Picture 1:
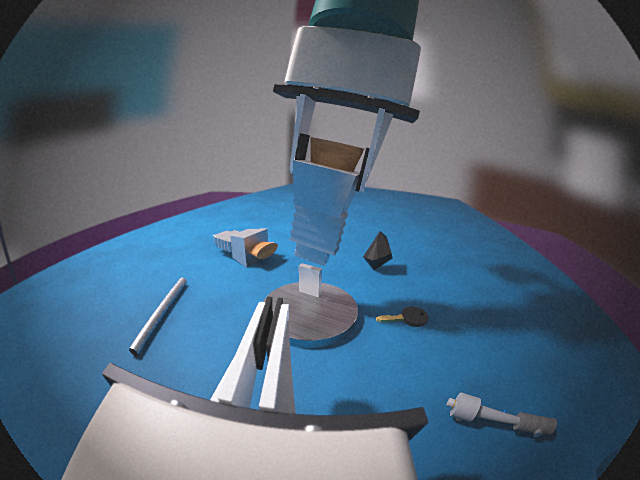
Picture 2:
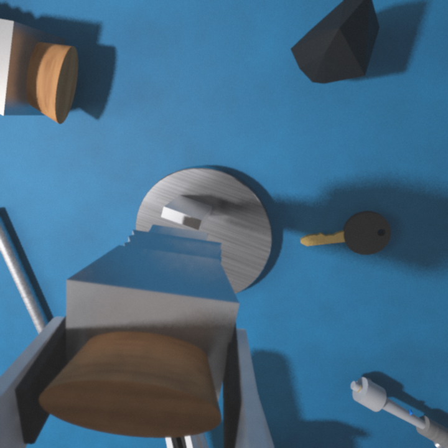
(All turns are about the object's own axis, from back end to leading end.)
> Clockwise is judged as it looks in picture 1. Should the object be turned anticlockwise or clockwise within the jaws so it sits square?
anticlockwise
